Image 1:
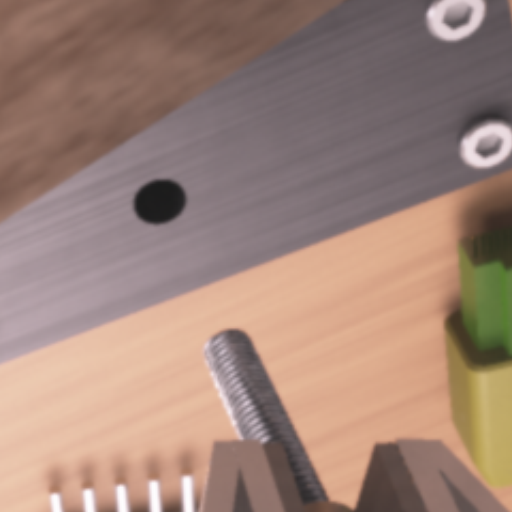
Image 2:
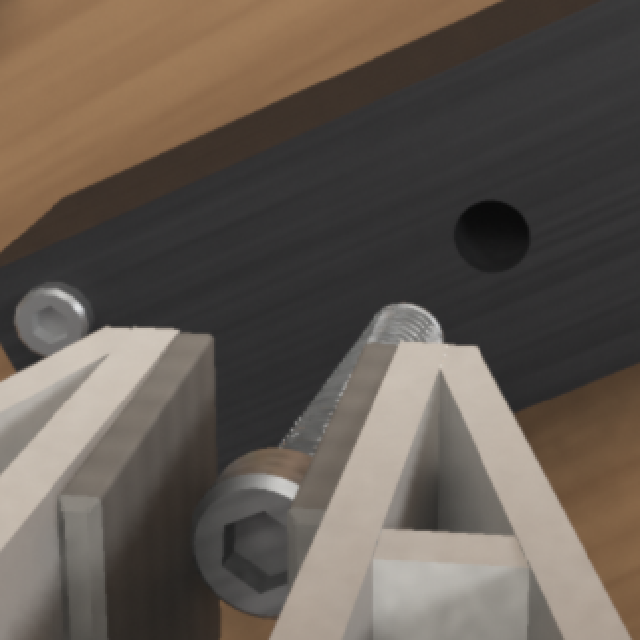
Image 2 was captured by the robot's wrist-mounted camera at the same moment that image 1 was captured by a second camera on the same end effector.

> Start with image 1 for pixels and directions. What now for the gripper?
Tilt the held screw's back end 5° to the left and 3° toward the viewer, pivoting on its tip. Move the held screw 2.3 mm to the left and 2.4 mm toward the viewer. Then slide it straight in.
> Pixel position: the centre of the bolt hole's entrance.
(159, 202)
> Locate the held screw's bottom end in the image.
(226, 346)
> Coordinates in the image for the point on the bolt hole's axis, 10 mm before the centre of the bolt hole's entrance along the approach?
(174, 252)
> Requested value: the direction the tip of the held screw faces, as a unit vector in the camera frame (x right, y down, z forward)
[-0.15, -0.62, 0.77]
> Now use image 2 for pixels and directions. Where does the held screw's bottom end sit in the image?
(407, 338)
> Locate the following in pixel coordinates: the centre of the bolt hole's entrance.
(492, 236)
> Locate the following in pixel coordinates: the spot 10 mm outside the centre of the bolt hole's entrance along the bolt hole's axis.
(477, 281)
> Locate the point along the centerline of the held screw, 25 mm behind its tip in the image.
(283, 520)
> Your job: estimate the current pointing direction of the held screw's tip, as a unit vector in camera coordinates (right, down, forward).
[0.14, -0.25, 0.96]
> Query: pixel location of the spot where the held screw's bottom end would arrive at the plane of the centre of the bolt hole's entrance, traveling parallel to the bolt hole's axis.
(454, 218)
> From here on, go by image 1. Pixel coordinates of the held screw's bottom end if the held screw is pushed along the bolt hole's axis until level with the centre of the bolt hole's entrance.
(184, 212)
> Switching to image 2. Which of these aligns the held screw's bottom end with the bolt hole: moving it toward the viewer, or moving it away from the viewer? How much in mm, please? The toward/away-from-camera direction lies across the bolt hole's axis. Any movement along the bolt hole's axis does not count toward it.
Away, 0.4 mm
